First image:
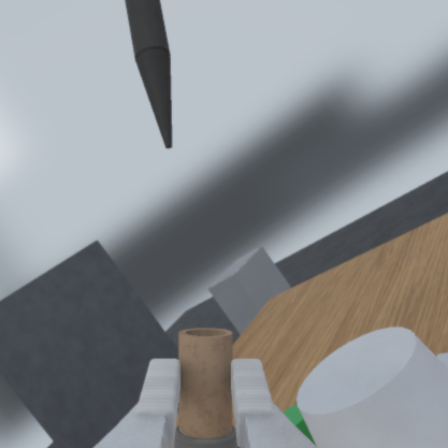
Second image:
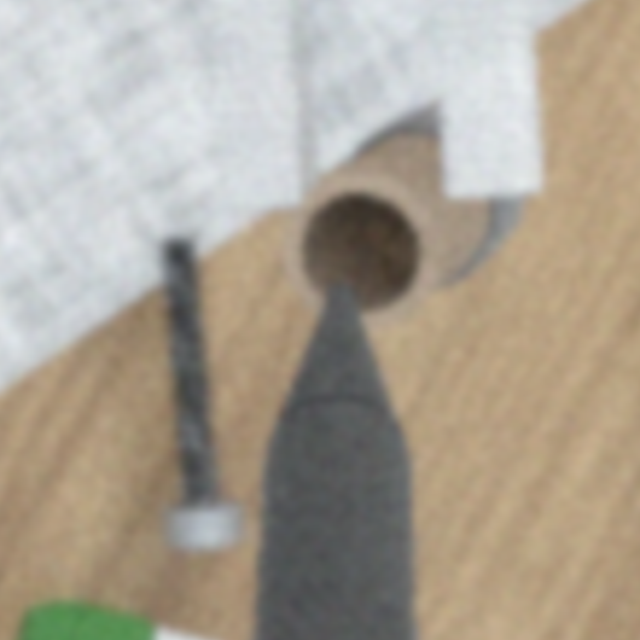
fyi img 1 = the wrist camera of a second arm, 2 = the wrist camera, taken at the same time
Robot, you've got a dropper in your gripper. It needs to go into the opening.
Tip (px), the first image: (169, 147)
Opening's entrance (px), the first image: (205, 332)
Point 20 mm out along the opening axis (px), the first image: (205, 265)
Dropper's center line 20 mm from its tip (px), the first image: (157, 84)
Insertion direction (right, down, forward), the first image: [0.00, 1.00, 0.05]
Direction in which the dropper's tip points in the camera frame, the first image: [0.18, 0.96, -0.21]
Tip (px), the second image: (339, 295)
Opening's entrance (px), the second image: (360, 252)
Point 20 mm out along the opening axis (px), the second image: (315, 288)
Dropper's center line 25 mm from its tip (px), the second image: (337, 438)
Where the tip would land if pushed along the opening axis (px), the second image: (458, 196)
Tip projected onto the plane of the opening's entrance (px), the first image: (169, 335)
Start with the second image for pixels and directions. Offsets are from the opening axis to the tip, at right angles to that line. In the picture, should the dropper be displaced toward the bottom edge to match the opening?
Yes
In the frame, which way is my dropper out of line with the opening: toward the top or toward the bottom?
top
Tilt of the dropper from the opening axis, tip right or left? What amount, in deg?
12° left
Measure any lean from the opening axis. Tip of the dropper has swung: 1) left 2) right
1
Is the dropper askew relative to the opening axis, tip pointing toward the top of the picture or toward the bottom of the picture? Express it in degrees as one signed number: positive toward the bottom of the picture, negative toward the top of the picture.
-14
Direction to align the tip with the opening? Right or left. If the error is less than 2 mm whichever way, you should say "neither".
Left
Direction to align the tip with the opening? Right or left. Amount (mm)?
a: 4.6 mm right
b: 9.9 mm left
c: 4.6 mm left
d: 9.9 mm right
b
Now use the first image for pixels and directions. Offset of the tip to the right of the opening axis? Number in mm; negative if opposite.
-10.6
